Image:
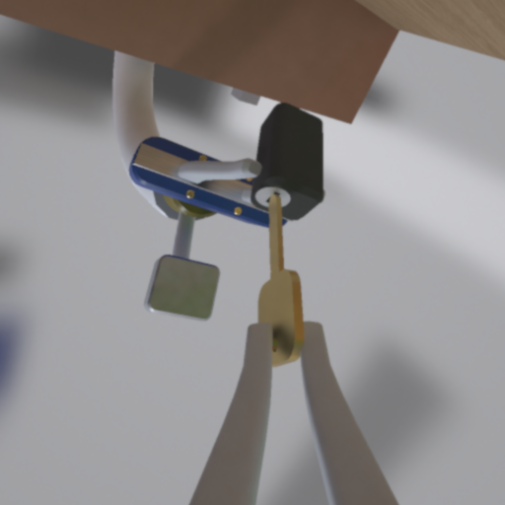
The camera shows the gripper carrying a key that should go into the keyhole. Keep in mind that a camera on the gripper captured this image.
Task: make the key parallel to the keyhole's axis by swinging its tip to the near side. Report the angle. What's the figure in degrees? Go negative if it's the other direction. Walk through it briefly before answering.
If it were straight, the key would be seen about 54° from end-on
It's seen about 58° from end-on
Its rear end leans 58 - 54 = 4° to the far side, so its tip points to the near side
=> -4

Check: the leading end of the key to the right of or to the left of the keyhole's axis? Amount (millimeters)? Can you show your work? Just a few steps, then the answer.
Tip at (274, 195), keyhole at (272, 197)
Gap along the axis ≈ 0.8 mm
Pushed straight in, it lands at (274, 193)
Its miss has a component of 1.1 px right
Scale that way ≈ 2.64 px/mm
Offset = 1.1 / 2.64 = 0.4 mm
=> right, 0.4 mm

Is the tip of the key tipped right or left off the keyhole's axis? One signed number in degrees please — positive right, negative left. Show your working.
Tip at (274, 195)
50 mm back along its center line: (279, 336)
If it were straight, that would be at (261, 332)
The difference has a component of 18.0 px right
At about 3.38 px/mm, that's 18.0 / 3.38 = 5.3 mm
Its rear end leans asin(5.3 / 50) = 6° that way, so its tip points left
=> -6

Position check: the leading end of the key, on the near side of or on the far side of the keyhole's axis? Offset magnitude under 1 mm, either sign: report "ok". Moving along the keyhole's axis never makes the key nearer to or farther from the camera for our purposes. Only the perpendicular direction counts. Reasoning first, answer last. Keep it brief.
Tip at (274, 195), keyhole at (272, 197)
Gap along the axis ≈ 0.8 mm
Pushed straight in, it lands at (274, 193)
Its miss has a component of 4.2 px to the near side
Scale that way ≈ 1.55 px/mm
Offset = 4.2 / 1.55 = 2.7 mm
=> near side

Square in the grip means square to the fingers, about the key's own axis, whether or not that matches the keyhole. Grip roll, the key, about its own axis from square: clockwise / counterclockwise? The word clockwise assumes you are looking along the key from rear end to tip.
clockwise

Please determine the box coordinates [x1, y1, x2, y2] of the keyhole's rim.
[265, 191, 280, 203]

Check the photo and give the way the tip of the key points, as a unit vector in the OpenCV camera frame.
[-0.01, -0.84, 0.54]

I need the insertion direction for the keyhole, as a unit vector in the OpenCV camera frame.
[0.09, -0.80, 0.60]

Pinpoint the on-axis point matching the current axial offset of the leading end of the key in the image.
(272, 199)
